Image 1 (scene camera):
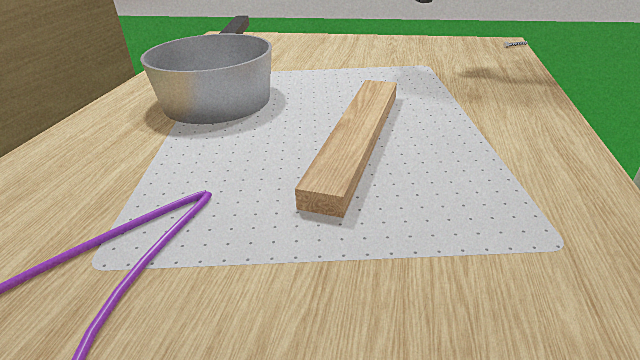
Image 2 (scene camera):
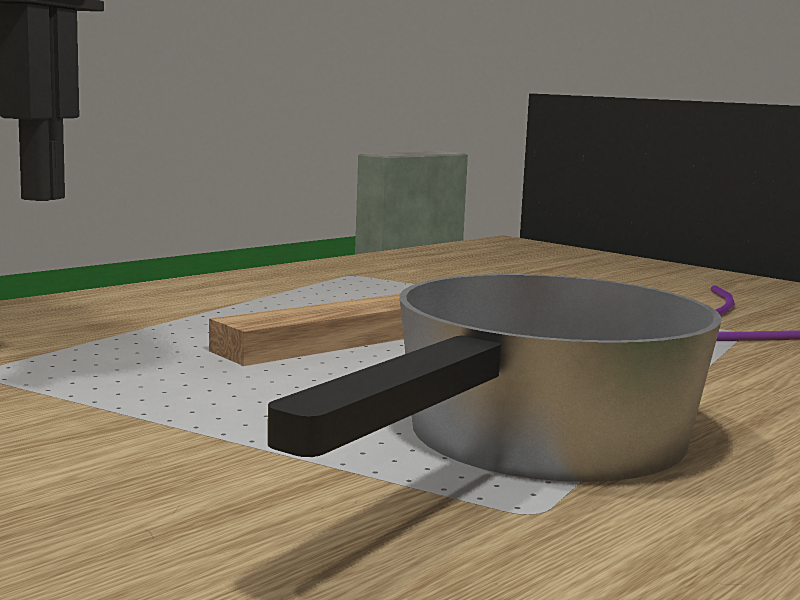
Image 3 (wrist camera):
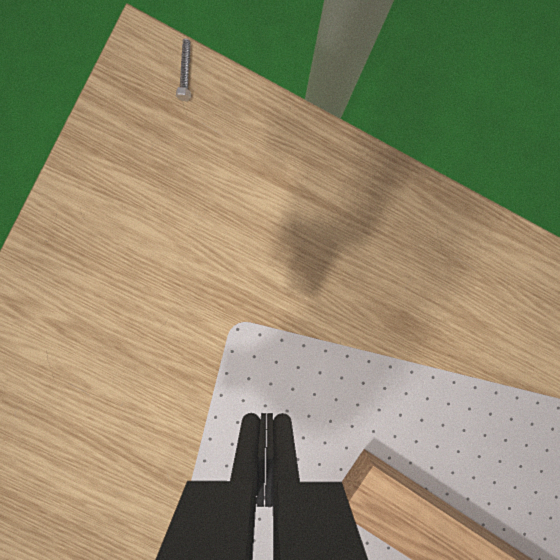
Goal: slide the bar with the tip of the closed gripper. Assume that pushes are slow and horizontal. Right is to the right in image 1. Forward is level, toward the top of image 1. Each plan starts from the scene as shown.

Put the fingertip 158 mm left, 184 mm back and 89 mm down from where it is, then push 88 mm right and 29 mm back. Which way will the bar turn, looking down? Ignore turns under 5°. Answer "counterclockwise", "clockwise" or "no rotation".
counterclockwise

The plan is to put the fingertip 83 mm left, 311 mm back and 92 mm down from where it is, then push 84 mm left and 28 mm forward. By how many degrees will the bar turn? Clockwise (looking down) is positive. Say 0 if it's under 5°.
24

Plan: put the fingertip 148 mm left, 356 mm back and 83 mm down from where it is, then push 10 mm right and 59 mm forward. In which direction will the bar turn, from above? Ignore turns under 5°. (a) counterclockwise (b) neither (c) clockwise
b

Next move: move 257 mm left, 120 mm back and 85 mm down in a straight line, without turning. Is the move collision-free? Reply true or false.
false

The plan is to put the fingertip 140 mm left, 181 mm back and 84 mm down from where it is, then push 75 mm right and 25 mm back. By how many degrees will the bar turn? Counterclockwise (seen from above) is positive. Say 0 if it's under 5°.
-24

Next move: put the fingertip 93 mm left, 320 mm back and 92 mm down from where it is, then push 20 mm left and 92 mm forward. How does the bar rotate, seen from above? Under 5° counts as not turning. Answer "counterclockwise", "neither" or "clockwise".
clockwise
